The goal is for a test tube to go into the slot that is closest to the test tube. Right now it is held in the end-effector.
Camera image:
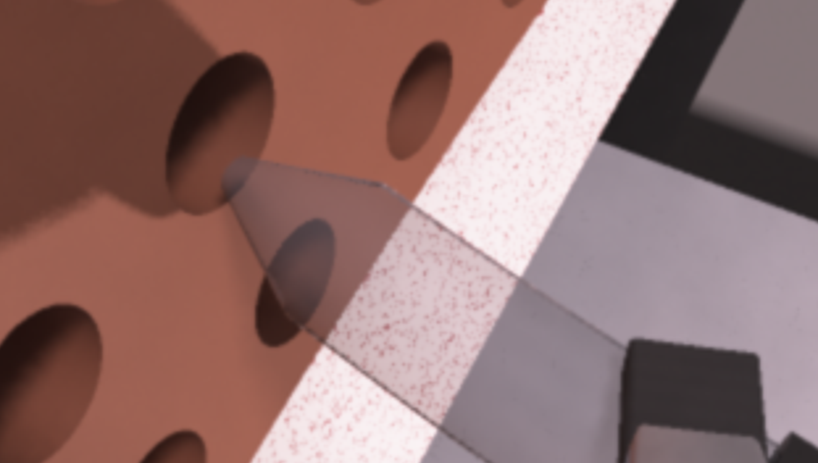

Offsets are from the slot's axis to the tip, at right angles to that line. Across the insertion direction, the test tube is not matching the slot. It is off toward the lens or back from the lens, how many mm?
Back from the lens, 3 mm.

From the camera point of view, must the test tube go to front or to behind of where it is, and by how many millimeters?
To front, 3 mm

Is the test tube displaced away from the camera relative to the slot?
Yes

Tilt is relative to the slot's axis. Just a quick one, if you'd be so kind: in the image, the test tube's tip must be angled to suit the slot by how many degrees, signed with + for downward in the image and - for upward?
+11°

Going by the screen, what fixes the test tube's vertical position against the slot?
Bring it higher

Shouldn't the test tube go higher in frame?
Yes
